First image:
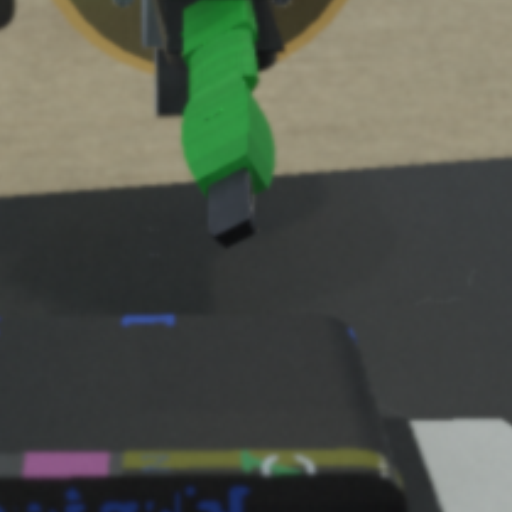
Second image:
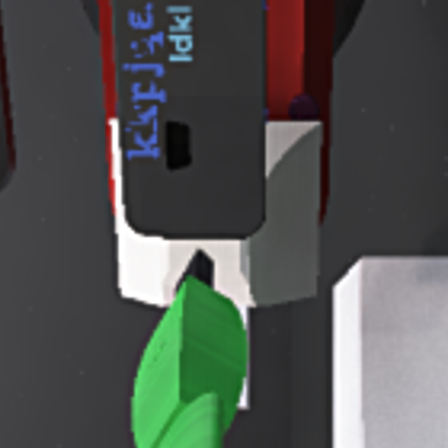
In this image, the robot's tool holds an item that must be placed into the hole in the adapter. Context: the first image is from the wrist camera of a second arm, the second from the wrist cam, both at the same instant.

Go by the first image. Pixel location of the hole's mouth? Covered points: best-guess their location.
(206, 395)

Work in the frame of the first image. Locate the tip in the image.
(235, 234)

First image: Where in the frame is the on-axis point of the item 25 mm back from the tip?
(227, 133)

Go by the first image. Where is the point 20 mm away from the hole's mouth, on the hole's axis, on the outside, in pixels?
(193, 252)

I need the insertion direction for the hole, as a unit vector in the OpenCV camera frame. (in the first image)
[0.01, 0.32, -0.95]

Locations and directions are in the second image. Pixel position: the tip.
(196, 269)

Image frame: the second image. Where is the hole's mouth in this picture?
(178, 145)

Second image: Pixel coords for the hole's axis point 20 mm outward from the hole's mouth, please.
(168, 198)

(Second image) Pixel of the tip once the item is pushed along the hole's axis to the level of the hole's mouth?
(205, 186)

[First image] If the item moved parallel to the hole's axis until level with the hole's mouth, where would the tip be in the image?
(267, 430)

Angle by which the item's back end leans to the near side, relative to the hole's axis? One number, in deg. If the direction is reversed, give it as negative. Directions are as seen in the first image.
-1

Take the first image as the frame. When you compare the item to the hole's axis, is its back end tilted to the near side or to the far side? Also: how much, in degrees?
1 degree to the far side

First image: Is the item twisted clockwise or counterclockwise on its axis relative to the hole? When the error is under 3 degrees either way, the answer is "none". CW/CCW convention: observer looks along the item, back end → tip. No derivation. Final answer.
clockwise

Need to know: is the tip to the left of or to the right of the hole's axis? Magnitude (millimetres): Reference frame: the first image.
4.2 mm right

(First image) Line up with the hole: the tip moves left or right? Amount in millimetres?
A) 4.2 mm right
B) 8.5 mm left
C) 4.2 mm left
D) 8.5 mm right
C

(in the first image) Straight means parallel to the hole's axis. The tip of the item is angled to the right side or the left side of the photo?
It is angled to the left side.

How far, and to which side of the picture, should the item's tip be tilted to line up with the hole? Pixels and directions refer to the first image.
2° to the right

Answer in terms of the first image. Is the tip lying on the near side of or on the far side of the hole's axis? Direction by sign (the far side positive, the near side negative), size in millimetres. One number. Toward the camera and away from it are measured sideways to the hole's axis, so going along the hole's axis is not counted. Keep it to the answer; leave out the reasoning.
3.7

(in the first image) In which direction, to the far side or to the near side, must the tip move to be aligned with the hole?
near side

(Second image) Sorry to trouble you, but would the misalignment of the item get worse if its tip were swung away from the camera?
No

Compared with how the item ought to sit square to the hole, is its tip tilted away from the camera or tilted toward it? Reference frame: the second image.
Toward it
